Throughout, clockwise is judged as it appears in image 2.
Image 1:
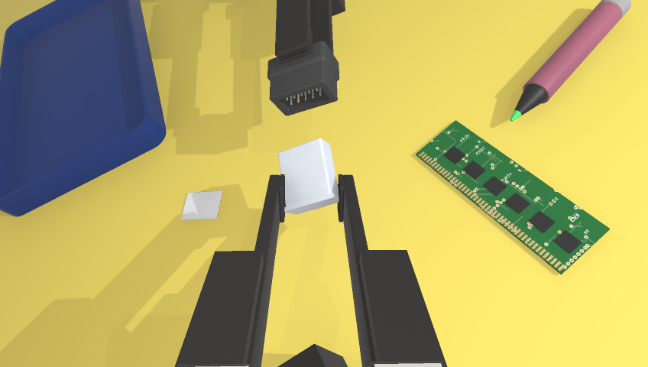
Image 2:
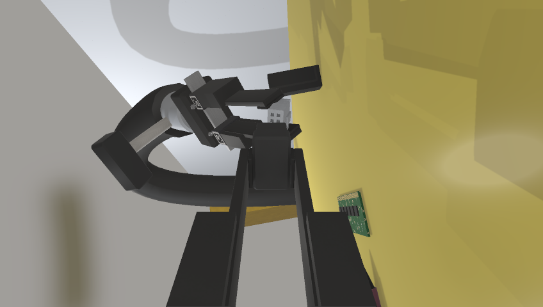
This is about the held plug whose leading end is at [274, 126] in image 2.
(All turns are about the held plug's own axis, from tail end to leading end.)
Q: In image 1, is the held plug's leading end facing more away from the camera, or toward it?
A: Away
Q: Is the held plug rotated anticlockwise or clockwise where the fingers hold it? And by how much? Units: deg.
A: 28 degrees clockwise
